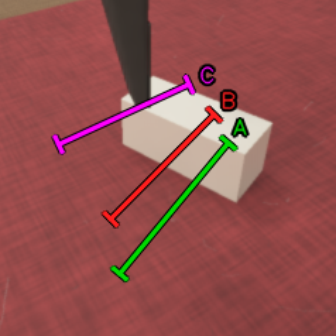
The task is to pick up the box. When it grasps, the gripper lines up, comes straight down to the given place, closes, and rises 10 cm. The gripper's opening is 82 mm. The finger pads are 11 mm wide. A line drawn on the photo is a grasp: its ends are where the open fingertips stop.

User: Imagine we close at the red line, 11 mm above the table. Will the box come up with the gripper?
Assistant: Yes
